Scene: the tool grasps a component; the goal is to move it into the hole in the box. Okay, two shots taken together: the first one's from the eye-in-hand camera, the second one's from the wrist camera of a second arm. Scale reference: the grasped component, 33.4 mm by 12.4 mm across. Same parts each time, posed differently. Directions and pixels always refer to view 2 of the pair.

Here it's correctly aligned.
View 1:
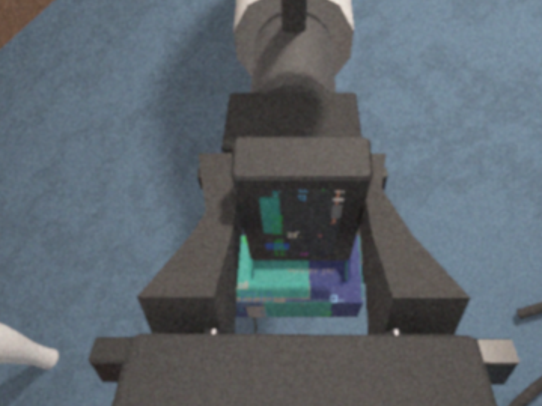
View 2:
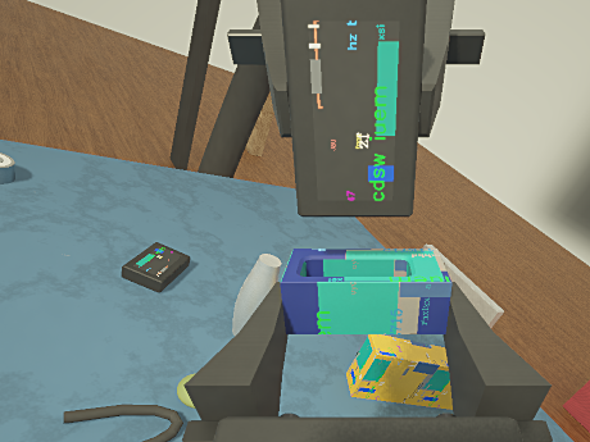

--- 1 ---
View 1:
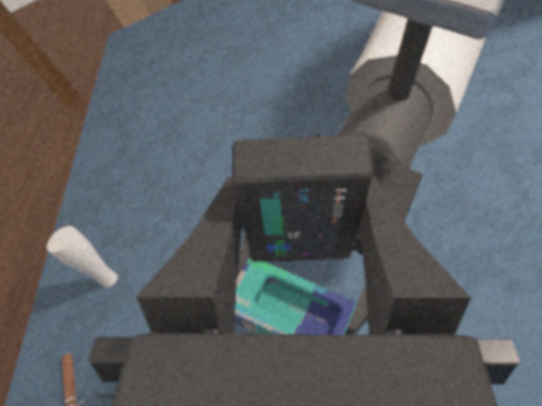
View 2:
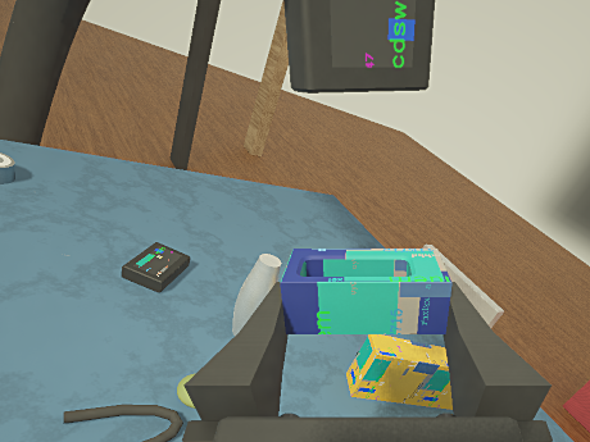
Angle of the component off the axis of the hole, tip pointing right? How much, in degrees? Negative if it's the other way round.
0

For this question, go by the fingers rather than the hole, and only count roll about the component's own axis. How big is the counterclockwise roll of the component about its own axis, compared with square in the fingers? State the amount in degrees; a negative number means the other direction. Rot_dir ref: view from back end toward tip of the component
3

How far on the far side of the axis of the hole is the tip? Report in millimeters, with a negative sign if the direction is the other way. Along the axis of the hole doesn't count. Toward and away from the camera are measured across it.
-5.6

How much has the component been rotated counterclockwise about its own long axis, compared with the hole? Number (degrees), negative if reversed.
27

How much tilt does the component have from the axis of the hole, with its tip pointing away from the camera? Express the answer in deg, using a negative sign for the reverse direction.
0

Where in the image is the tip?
(361, 90)

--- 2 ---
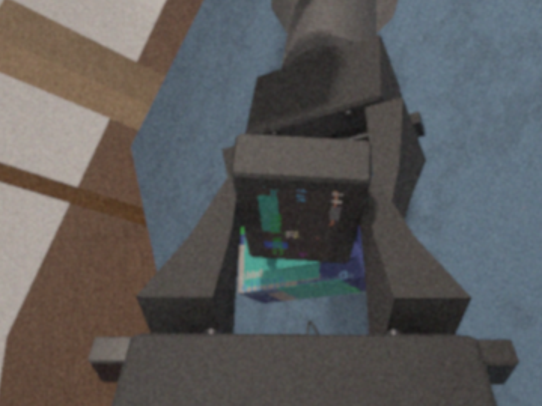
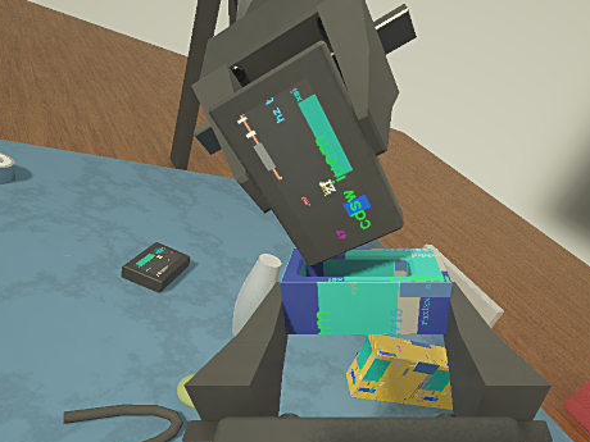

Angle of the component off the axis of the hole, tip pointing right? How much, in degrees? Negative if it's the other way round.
26

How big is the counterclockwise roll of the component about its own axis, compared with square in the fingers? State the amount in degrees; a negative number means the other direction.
-4

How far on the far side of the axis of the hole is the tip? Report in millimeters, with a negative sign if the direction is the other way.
2.8

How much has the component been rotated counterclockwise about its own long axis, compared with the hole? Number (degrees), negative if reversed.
-4

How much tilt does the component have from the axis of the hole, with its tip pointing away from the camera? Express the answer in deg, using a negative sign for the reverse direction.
4

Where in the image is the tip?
(355, 240)
